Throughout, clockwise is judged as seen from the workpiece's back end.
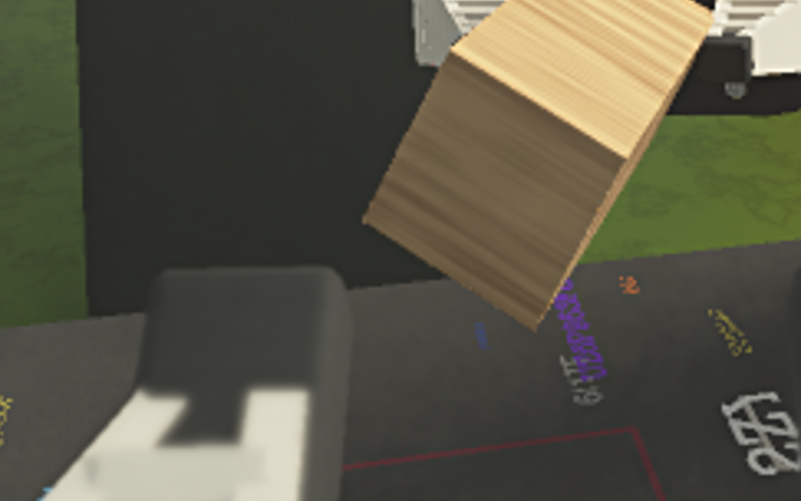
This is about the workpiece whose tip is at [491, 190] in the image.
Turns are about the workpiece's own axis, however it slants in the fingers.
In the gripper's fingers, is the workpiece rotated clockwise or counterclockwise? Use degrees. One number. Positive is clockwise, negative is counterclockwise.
-31
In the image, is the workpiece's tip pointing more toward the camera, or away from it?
toward
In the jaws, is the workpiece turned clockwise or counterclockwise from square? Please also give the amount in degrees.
31° counterclockwise
